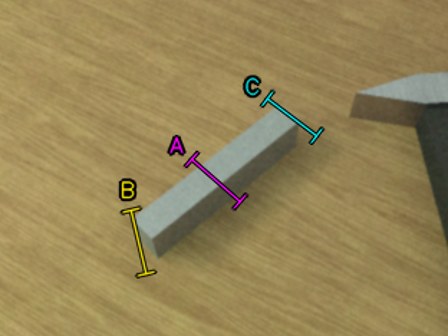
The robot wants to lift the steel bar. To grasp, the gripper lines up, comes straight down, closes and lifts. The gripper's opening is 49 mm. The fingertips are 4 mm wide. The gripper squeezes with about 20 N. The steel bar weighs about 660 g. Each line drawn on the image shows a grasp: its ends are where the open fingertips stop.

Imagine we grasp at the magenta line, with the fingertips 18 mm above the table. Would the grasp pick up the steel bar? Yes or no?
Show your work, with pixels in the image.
Open fingertips: (191, 159) and (240, 201)
Way in: clear.
The fingers overlap it by 13 mm from their tips.
Width at the pads: 20 mm
Once gripped, the pads press on it head-on.
Weight: about 660 g
Center of mass: (220, 180), 3 mm horizontally from the middle of where it's gripped
The pads can hold that.
Answer: Yes
